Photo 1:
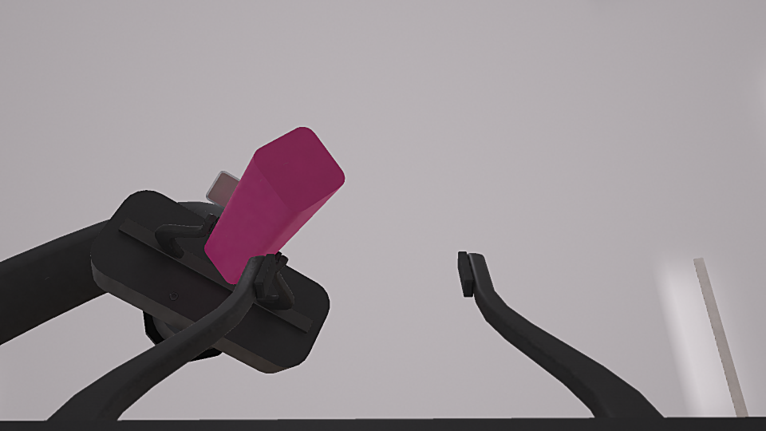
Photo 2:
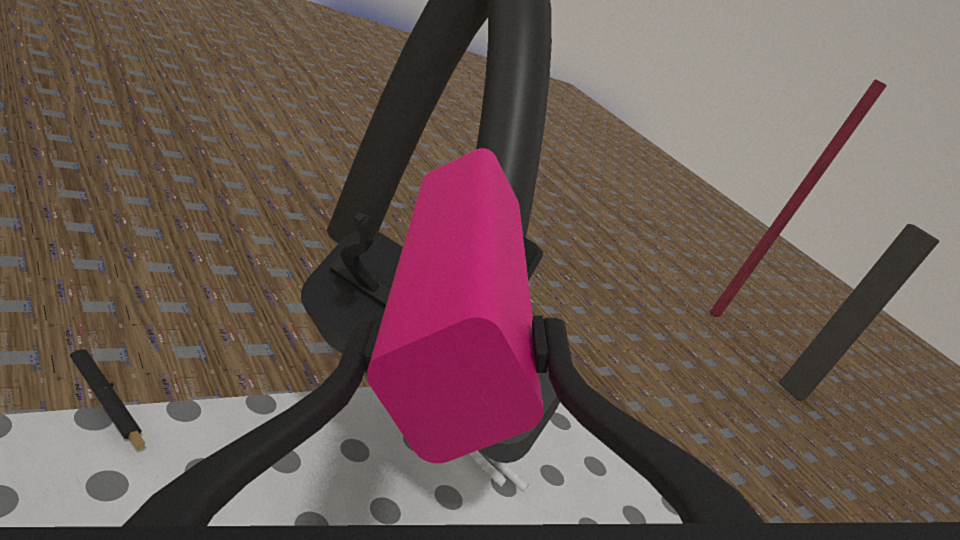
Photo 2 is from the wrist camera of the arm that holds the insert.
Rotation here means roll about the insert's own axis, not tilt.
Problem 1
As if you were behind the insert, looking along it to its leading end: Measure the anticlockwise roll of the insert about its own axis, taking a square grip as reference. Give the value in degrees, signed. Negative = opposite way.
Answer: 25

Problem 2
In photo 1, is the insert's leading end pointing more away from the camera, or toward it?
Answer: Toward

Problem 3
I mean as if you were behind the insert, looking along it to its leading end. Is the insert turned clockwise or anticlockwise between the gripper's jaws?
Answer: Anticlockwise

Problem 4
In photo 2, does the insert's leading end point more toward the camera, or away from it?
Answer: Away

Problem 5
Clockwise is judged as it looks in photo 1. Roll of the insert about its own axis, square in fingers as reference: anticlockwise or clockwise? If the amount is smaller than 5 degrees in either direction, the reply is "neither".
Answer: Clockwise

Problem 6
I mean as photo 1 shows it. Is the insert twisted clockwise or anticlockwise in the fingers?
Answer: Clockwise
